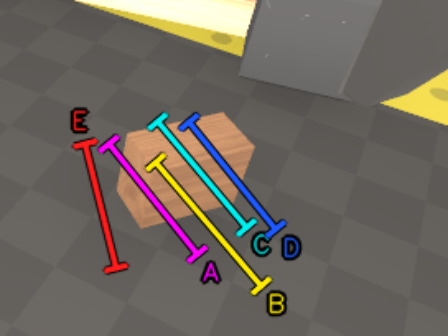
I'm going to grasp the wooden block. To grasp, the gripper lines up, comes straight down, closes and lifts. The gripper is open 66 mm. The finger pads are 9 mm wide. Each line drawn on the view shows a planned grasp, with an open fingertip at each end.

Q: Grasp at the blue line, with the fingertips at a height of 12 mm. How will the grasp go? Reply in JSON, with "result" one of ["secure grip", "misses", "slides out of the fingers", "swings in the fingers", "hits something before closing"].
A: {"result": "secure grip"}
